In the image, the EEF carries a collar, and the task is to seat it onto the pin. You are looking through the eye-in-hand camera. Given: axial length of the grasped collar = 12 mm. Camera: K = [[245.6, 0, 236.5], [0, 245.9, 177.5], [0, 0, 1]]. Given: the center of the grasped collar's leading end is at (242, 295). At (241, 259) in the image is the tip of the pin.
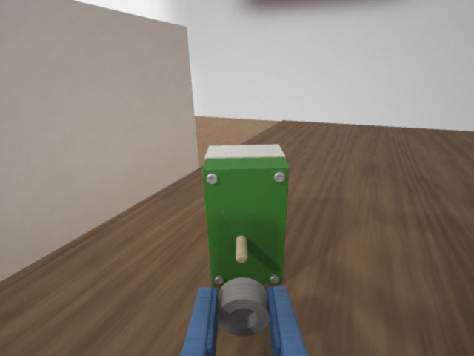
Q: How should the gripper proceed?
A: It's lined up and straight, so push it straight on.

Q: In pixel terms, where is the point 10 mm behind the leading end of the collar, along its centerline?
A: (243, 314)

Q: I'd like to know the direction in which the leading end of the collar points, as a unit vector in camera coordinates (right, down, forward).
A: [0.00, -0.38, 0.92]

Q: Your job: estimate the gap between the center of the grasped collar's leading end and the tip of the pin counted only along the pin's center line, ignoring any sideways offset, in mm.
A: 23.2 mm

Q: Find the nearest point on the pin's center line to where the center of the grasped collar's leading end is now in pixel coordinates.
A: (242, 294)

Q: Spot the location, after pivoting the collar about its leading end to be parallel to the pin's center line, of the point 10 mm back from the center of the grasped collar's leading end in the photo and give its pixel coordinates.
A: (243, 314)

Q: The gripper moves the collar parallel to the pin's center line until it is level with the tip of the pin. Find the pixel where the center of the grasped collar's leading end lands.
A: (241, 261)
